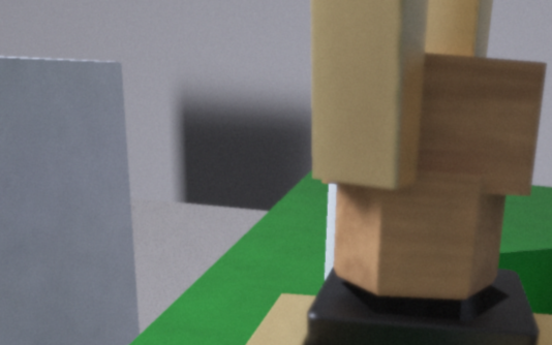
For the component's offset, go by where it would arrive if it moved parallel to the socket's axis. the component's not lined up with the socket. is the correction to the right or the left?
to the right
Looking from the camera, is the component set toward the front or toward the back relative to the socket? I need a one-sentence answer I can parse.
It is set toward the front.
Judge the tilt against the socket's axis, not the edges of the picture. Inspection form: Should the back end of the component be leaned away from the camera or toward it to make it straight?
The back end should be leaned 5° toward the camera.
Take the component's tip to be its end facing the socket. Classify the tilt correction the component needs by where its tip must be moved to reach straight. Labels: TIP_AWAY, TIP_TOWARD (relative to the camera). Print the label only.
TIP_AWAY
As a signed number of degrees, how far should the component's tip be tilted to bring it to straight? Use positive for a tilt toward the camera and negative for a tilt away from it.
-5°
